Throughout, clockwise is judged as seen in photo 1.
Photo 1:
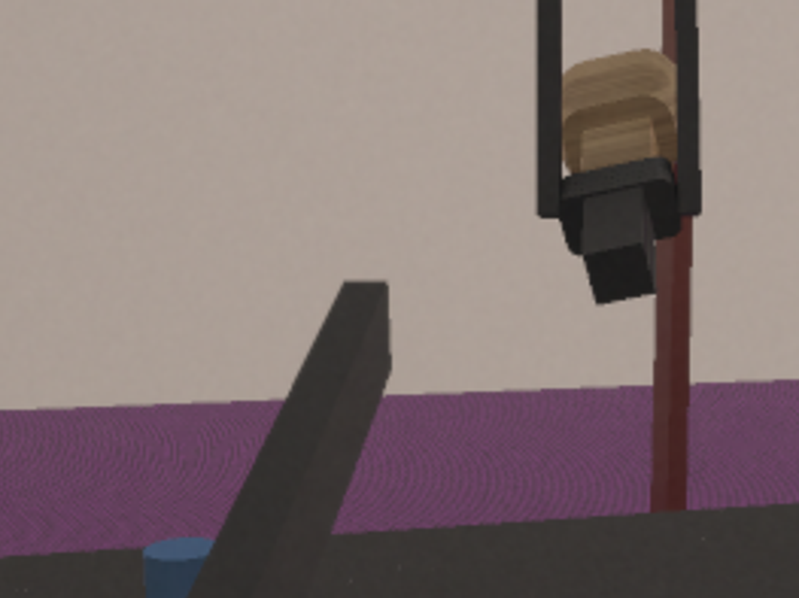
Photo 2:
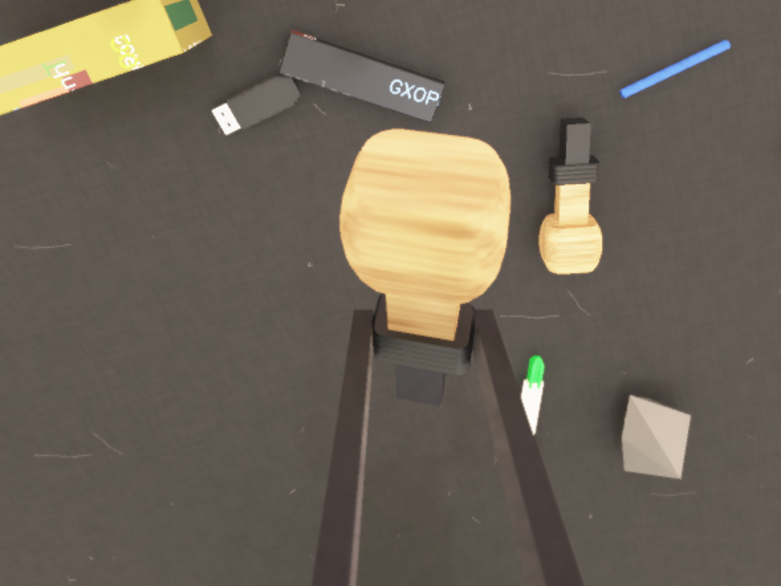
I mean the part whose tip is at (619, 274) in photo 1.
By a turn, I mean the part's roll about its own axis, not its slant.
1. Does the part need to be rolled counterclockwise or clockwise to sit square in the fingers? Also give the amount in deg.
12° clockwise

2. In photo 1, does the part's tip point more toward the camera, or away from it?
Toward

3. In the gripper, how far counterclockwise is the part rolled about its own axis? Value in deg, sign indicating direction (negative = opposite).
12

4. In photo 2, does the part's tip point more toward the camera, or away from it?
Away
